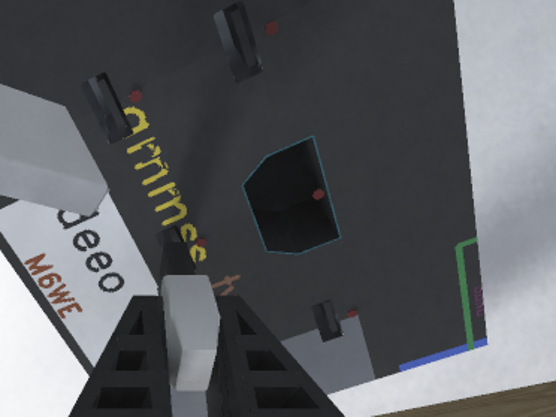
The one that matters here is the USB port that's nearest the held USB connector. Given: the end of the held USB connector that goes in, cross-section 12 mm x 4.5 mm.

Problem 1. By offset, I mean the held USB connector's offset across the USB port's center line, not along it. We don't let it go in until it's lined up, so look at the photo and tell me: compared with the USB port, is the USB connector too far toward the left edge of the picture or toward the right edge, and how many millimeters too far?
Toward the left edge, 2 mm
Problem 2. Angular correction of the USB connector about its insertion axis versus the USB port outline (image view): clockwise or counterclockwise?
counterclockwise
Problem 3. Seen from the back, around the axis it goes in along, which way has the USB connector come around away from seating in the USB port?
Clockwise
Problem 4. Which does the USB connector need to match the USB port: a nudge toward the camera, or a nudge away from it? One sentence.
It needs a nudge toward the camera.
